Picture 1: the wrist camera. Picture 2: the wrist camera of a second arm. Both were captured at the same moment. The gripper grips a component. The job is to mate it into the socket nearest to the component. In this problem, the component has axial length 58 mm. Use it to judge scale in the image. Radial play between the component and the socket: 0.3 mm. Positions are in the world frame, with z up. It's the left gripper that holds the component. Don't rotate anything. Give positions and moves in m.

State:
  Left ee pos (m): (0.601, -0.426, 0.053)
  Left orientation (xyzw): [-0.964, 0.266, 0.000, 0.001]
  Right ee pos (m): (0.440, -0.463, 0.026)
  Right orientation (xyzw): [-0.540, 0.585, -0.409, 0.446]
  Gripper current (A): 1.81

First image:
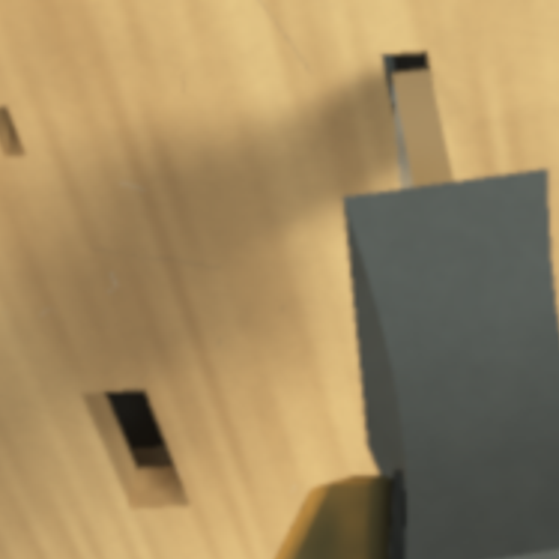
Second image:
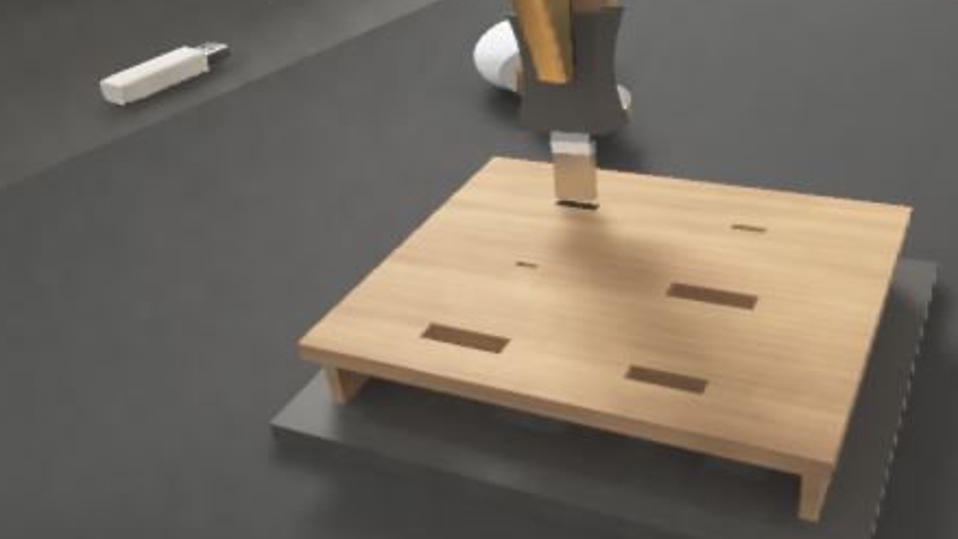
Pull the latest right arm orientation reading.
[-0.540, 0.585, -0.409, 0.446]
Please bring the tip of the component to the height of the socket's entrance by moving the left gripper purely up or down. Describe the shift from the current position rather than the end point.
(0.000, 0.000, -0.002)
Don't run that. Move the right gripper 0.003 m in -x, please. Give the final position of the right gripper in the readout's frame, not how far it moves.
(0.437, -0.463, 0.026)
